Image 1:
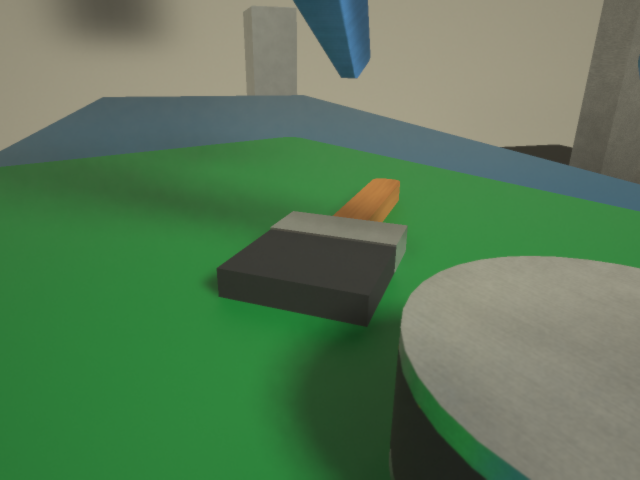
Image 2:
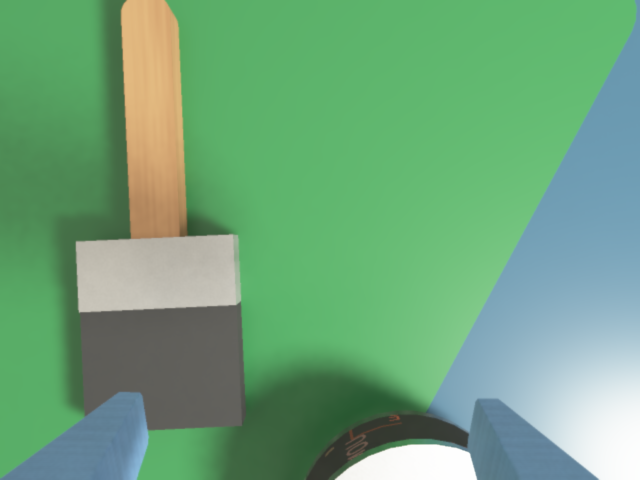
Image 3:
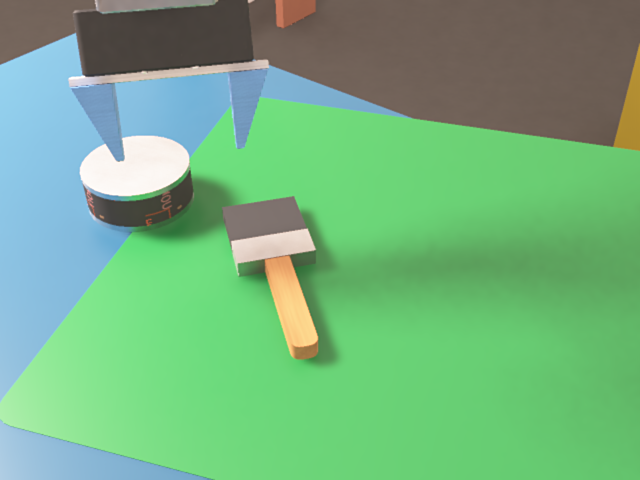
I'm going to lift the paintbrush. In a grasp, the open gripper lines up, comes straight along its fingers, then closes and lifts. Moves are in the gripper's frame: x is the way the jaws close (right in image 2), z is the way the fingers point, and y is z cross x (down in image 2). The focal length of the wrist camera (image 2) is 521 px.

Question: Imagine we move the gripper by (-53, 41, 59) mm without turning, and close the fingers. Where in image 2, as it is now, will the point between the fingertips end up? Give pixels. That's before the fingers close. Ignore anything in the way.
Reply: (168, 384)

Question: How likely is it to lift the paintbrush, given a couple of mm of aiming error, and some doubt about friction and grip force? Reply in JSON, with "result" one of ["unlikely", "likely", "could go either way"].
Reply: {"result": "likely"}

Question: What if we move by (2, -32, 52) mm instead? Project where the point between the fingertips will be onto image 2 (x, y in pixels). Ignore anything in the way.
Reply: (320, 214)

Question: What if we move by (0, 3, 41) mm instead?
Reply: (310, 332)

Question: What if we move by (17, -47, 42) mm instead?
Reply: (374, 178)

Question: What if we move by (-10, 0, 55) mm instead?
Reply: (281, 299)
